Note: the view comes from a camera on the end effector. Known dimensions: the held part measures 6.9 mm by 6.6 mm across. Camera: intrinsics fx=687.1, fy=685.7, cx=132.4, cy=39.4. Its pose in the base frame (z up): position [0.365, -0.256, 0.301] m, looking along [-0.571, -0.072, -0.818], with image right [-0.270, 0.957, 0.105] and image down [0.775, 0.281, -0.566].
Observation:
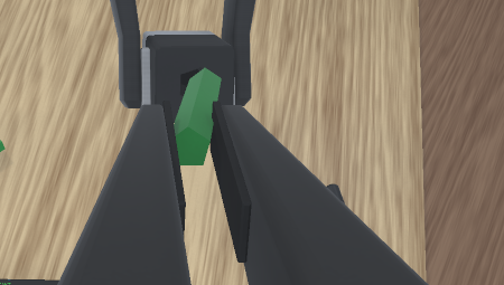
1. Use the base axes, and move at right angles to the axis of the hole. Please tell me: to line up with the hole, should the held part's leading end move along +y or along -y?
+y

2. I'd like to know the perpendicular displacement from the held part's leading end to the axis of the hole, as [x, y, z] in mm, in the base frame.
[1.9, 0.8, -2.0]

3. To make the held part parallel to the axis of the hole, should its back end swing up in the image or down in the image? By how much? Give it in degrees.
2 degrees up

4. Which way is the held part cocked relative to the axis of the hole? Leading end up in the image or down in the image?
up

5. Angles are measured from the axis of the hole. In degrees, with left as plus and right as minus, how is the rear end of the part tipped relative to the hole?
+16°

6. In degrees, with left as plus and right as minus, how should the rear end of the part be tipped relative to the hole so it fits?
-16°

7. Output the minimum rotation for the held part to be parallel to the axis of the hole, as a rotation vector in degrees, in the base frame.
[-10, -6, 11]

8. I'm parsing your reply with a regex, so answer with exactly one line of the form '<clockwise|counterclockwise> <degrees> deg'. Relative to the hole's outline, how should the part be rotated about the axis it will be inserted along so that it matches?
clockwise 23 deg

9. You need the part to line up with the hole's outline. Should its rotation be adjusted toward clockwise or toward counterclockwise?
It should be adjusted toward clockwise.

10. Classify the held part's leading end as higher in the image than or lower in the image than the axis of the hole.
higher

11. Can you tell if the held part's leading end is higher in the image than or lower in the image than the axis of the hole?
higher

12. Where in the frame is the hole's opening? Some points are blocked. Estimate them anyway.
(195, 84)

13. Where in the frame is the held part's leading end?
(205, 83)

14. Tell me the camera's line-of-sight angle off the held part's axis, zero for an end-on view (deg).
15

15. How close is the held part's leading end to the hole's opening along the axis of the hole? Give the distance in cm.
1.13 cm

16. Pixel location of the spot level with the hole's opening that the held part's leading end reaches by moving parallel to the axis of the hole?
(195, 72)

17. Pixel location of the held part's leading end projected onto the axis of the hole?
(205, 96)
